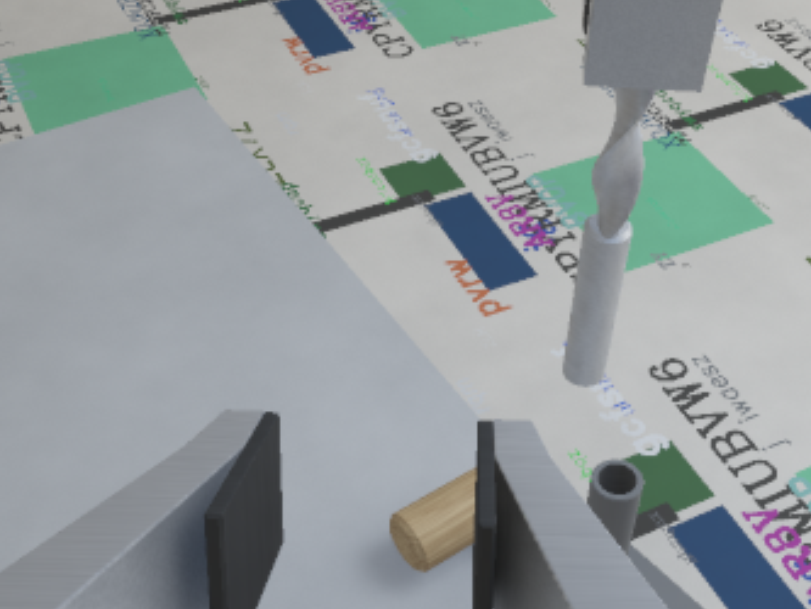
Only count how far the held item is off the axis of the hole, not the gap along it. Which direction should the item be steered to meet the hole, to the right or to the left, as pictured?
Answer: It should be steered to the right.
